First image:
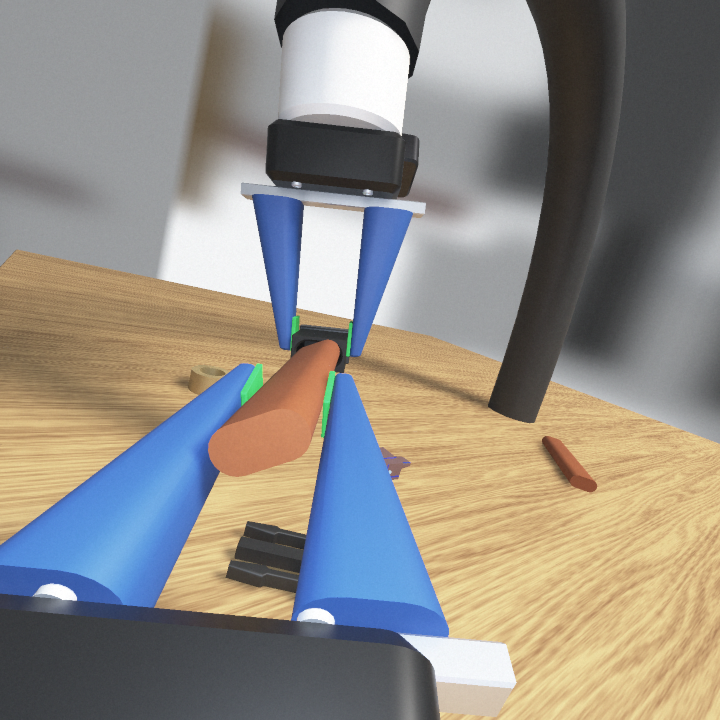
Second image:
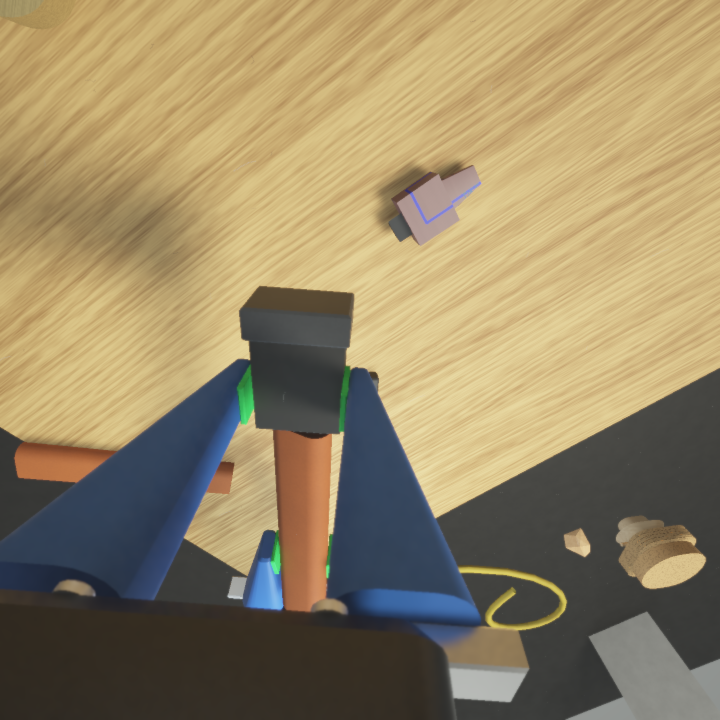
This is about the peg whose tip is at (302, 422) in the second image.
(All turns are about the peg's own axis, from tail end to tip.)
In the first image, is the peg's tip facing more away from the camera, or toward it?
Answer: away
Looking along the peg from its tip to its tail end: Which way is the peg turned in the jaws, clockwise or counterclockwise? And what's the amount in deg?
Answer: clockwise, 24.6°
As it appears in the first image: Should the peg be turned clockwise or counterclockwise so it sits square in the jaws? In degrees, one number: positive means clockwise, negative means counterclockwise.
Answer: 24.6
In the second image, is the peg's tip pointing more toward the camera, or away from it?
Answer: toward
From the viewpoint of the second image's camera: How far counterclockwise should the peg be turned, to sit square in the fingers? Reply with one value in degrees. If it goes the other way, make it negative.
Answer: 24.6
